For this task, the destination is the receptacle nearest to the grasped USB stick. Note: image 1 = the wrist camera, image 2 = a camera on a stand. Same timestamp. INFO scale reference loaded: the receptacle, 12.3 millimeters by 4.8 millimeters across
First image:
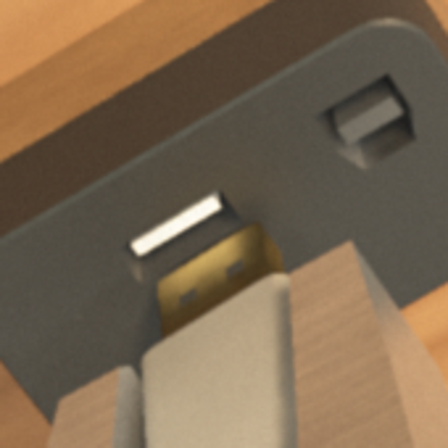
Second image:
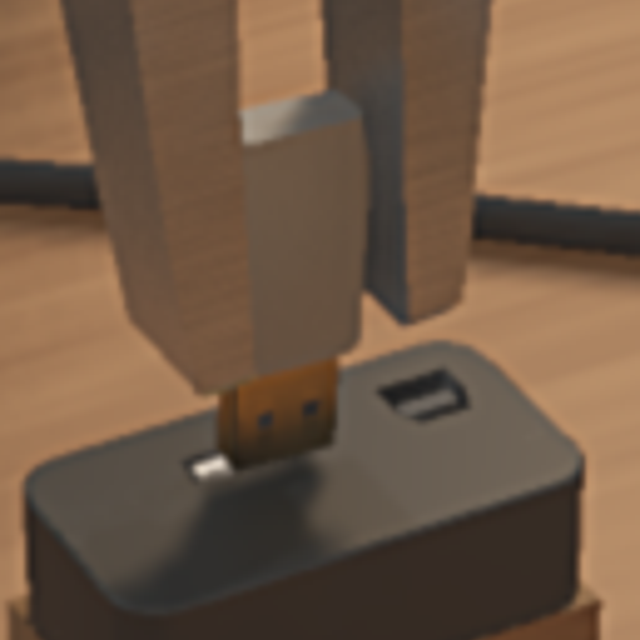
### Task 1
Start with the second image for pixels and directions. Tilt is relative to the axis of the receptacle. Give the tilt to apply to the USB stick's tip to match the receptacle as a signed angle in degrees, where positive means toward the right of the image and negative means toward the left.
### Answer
+3°

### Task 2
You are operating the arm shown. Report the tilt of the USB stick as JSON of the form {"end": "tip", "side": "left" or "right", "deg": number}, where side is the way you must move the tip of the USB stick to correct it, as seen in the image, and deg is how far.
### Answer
{"end": "tip", "side": "right", "deg": 3}

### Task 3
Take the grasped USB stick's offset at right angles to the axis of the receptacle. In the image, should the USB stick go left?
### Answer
Yes

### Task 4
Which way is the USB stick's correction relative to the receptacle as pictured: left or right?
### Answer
Left

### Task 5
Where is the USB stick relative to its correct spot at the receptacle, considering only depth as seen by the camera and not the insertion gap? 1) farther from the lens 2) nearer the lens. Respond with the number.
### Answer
2

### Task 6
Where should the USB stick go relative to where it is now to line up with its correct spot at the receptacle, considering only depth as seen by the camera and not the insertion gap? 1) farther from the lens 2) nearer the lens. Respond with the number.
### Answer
1
